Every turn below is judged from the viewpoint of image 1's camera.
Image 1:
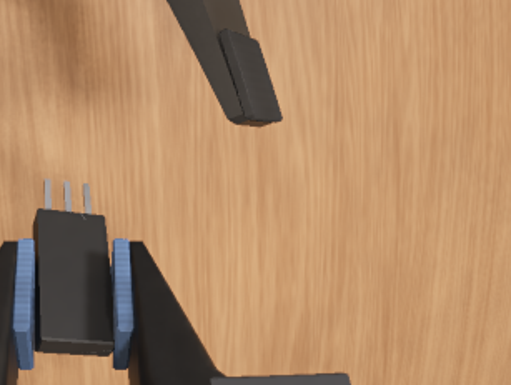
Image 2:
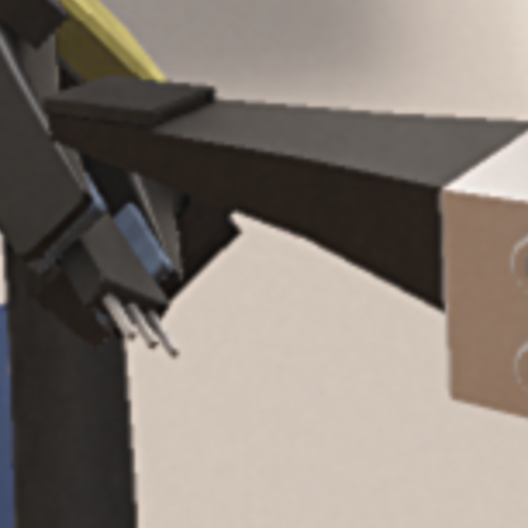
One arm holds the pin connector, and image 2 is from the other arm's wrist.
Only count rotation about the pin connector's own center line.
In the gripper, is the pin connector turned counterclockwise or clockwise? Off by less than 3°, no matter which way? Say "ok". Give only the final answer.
clockwise

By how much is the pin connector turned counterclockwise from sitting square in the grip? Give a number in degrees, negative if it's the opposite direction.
-13
